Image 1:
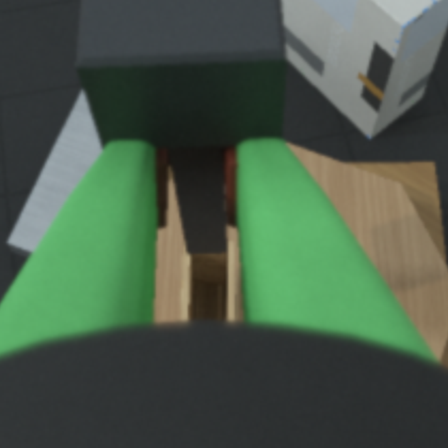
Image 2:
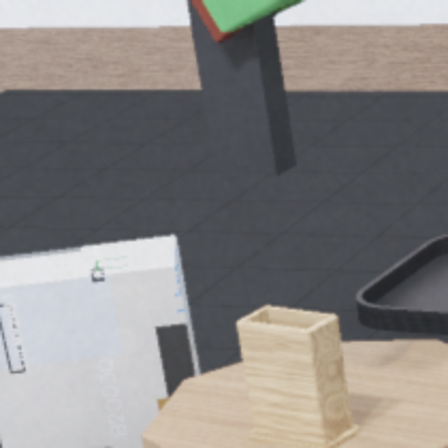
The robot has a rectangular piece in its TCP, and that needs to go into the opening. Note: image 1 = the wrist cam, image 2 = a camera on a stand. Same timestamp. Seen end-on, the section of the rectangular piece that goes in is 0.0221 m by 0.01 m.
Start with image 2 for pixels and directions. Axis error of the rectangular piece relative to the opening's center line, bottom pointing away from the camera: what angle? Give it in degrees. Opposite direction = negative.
2
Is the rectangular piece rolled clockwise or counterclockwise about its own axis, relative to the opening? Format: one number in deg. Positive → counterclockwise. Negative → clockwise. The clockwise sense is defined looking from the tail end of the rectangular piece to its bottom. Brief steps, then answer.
Across its bottom, its midline runs from (225, 164) to (286, 170)
Matched to the opening, that would run from (226, 164) to (286, 171)
So it's rolled about 2° counterclockwise
Final answer: 2
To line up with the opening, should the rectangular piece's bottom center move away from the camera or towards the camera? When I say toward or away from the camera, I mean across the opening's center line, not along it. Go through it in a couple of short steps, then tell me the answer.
Image 2: bottom at (255, 167), opening at (286, 318)
Image 1: bottom at (206, 212), opening at (208, 283)
Let g be the gap along the axis, d the offset away from image 2's camera, and s the offset to the right in image 2
s ≈ -2.5 mm
In image 2 it looks 43.6 mm out along the axis: 0.95 g + 0.32 d = 43.6
In image 1 it looks -0.1 mm across the axis (right is positive): 0.79 d + 0.61 s = -0.1
Solving: g = 45.3 mm, d = 1.8 mm
Final answer: towards
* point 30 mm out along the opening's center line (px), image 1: (207, 246)
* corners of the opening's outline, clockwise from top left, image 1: (189, 246), (228, 247), (228, 322), (187, 321)
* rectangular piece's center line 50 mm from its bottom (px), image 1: (195, 111)
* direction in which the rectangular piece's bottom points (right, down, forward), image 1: [0.05, 0.58, 0.82]
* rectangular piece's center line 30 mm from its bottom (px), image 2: (238, 62)
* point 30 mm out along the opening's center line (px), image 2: (272, 220)
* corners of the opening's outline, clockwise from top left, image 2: (244, 320), (267, 308), (329, 316), (307, 329)
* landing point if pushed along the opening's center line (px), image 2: (278, 317)
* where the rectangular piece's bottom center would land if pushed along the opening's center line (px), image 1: (208, 274)
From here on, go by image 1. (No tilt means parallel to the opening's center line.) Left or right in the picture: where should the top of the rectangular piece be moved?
Right
